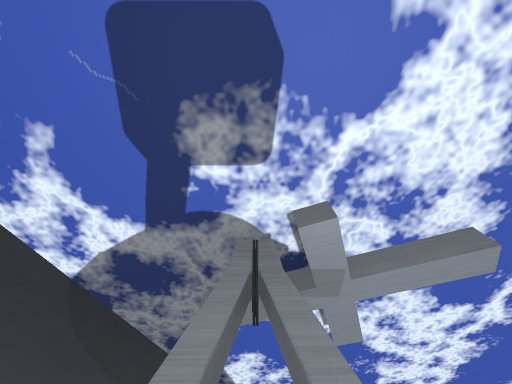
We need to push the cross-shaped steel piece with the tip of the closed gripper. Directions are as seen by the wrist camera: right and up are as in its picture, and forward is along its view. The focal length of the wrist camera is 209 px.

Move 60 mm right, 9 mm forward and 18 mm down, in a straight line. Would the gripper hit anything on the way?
Yes
